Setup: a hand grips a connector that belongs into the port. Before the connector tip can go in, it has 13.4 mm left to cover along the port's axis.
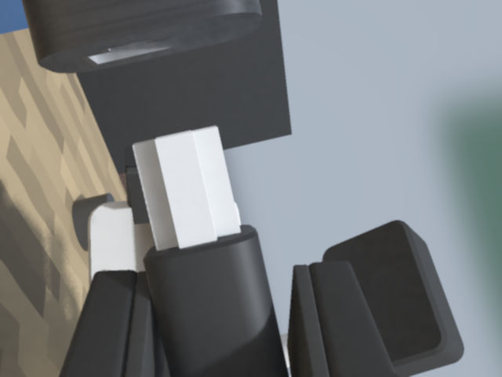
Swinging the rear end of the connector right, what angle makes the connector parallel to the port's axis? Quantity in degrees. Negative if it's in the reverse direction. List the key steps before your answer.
Tip at [176, 135]
30 mm back along its center line: [223, 340]
If it were straight, that would be at [225, 339]
The difference has a component of 2.0 px left
At about 7.01 px/mm, that's 2.0 / 7.01 = 0.3 mm
Its rear end leans asin(0.3 / 30) = 1° that way, so its tip points right
Answer: +1
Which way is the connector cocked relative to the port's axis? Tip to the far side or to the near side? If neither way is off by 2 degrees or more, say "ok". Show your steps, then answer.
Tip at [176, 135]
30 mm back along its center line: [223, 340]
If it were straight, that would be at [225, 339]
The difference has a component of 0.4 px to the near side
At about 2.33 px/mm, that's 0.4 / 2.33 = 0.2 mm
Its rear end leans asin(0.2 / 30) = 0° that way
Answer: ok
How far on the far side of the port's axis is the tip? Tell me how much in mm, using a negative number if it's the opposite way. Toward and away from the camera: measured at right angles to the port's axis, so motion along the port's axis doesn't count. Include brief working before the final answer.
Tip at [176, 135], port at [132, 51]
Gap along the axis ≈ 13.4 mm
Pushed straight in, it lands at [153, 39]
Its miss has a component of 7.9 px to the near side
Scale that way ≈ 1.43 px/mm
Offset = 7.9 / 1.43 = 5.5 mm
Answer: -5.5
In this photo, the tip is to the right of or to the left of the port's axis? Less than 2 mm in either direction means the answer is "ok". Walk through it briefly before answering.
Tip at [176, 135], port at [132, 51]
Gap along the axis ≈ 13.4 mm
Pushed straight in, it lands at [153, 39]
Its miss has a component of 23.2 px right
Scale that way ≈ 7.1 px/mm
Offset = 23.2 / 7.1 = 3.3 mm
Answer: right
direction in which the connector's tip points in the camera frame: [-0.21, -0.97, -0.07]
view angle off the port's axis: 79 degrees
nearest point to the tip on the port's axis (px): [154, 141]
